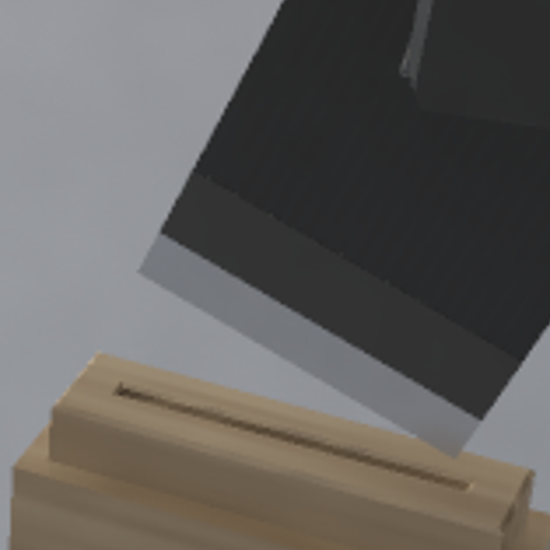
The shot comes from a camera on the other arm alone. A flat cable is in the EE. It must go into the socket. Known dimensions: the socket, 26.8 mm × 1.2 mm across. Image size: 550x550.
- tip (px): (296, 363)
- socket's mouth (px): (290, 435)
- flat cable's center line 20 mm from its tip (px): (424, 154)
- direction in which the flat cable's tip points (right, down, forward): [-0.33, 0.66, 0.67]
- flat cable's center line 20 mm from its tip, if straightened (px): (326, 111)
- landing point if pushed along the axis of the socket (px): (287, 436)
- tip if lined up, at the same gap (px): (299, 362)

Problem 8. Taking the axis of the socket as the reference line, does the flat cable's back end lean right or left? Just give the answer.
right

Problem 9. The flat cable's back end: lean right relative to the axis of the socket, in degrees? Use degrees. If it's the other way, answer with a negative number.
20

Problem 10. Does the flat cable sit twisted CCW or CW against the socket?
It sits twisted 3° CCW.

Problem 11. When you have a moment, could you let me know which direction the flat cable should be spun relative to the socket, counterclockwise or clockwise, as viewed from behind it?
Clockwise

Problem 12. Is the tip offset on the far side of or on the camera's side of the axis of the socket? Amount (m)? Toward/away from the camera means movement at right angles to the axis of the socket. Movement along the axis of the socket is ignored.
camera's side, 0.0002 m

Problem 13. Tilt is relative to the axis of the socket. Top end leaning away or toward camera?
toward

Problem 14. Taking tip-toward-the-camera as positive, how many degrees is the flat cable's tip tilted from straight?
-7 degrees
